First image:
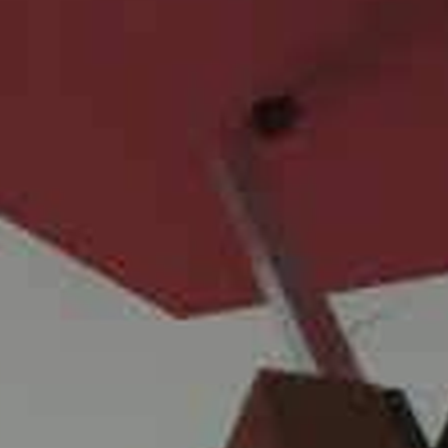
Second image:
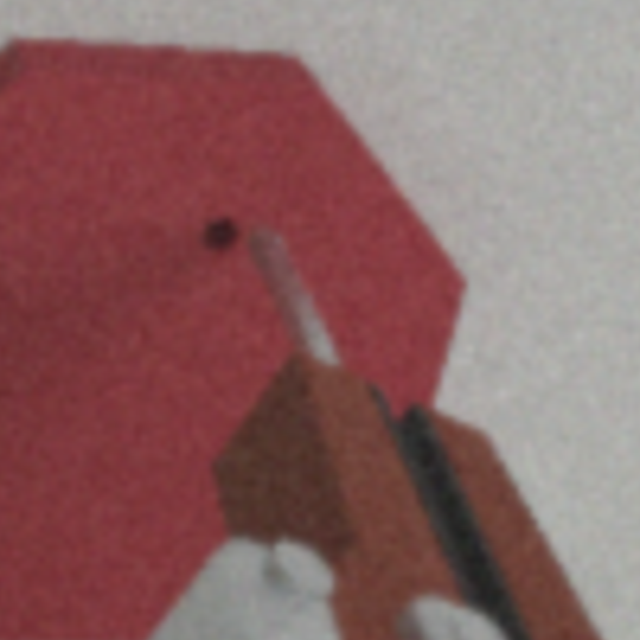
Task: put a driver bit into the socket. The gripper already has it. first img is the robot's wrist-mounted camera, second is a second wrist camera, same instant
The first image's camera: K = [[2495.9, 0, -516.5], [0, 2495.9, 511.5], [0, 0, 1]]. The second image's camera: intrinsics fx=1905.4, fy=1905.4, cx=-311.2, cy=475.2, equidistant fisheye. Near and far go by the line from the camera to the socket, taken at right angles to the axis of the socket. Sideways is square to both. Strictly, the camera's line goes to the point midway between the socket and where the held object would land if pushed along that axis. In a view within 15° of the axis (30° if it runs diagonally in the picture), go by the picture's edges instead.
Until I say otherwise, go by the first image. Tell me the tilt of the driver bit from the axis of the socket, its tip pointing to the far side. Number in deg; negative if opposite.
-1.5
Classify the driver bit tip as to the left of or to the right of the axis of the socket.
left
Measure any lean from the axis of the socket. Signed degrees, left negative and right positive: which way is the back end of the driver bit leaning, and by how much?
+1.8°
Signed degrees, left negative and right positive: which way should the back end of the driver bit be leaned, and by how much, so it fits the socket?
-1.8°
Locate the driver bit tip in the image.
(233, 160)
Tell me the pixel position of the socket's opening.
(275, 118)
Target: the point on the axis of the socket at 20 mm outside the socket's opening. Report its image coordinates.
(342, 276)
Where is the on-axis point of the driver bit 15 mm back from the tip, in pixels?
(288, 280)
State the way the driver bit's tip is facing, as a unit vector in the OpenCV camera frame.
[-0.02, -0.65, 0.76]
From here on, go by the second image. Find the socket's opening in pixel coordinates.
(220, 235)
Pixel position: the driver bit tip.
(262, 239)
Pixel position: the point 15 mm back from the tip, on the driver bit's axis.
(298, 314)
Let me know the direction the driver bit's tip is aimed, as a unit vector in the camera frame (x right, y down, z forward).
[0.03, -0.57, 0.82]
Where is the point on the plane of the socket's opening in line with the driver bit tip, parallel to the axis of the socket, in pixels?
(255, 227)
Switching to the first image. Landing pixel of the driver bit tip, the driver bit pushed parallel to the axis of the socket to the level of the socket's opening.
(226, 140)
